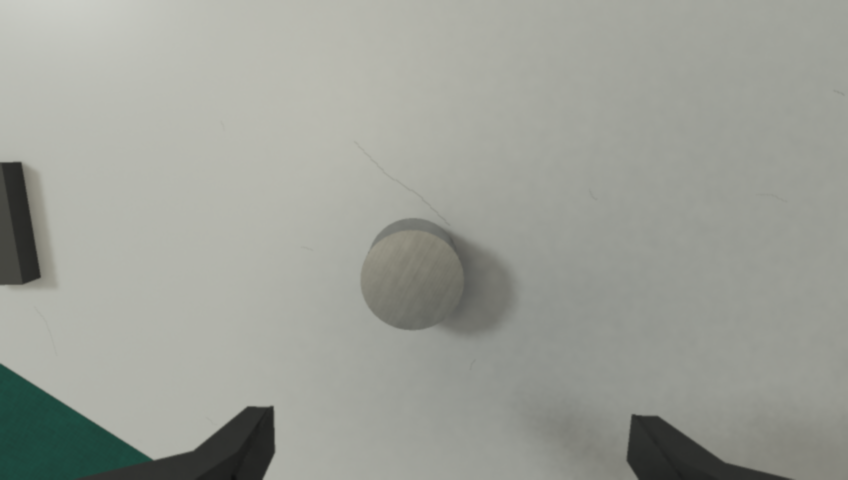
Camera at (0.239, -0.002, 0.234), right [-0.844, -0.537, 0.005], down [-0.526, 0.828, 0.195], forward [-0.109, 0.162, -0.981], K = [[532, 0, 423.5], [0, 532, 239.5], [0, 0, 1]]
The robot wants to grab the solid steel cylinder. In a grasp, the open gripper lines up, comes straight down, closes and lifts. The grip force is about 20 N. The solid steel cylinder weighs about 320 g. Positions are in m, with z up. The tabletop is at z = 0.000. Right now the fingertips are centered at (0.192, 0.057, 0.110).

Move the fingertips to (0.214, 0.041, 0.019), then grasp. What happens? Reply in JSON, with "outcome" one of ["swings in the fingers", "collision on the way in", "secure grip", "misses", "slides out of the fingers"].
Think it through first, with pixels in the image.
Open fingertips: (305, 254) and (525, 260)
Their height above the table: 0.019 m
Way in: clear.
The fingers overlap it by 0.012 m from their tips.
Width at the pads: 0.040 m
Once gripped, the pads press on it head-on.
Weight: about 320 g
Center of mass: (412, 271), 0.007 m horizontally from the middle of where it's gripped
The pads can hold that.
Answer: {"outcome": "secure grip"}
